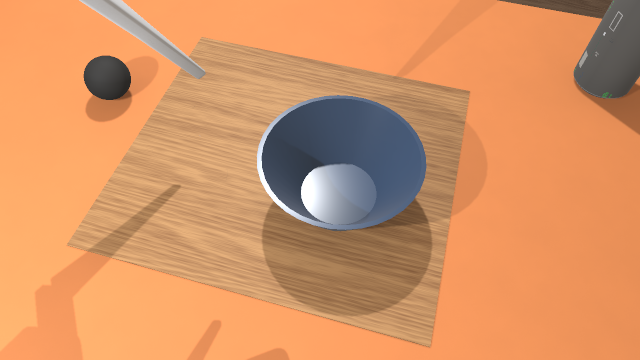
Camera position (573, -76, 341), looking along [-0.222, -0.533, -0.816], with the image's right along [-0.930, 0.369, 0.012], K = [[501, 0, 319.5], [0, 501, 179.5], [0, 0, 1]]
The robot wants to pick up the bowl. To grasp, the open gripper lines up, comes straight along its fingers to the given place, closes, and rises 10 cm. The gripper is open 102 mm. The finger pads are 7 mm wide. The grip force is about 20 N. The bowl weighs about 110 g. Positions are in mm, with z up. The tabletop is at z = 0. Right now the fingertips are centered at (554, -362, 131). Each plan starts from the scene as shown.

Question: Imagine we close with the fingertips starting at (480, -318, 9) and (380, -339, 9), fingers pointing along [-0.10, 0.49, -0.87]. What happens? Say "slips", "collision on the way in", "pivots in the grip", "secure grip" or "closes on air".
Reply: collision on the way in

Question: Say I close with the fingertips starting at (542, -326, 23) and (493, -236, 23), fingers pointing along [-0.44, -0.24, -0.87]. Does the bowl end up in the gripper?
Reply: No.
